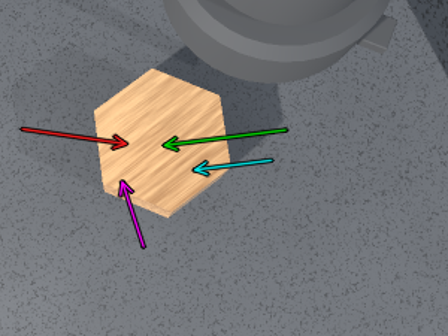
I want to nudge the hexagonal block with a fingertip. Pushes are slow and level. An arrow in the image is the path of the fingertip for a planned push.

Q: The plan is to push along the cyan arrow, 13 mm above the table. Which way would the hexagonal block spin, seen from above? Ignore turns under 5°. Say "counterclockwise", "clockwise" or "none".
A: clockwise
